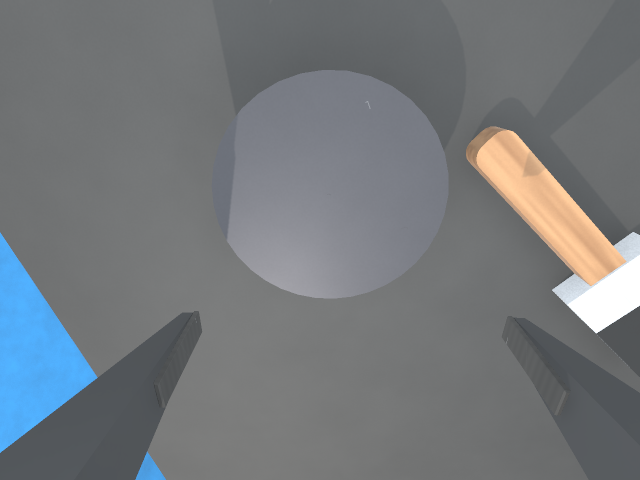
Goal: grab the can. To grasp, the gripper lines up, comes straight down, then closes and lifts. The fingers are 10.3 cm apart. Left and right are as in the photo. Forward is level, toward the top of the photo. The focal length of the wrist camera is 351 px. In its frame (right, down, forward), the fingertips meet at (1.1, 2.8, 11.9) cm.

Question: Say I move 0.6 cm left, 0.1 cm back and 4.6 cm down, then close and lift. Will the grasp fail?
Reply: Yes

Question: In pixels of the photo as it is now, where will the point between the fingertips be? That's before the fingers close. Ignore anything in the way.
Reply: (332, 261)

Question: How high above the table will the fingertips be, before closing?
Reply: 1.4 cm
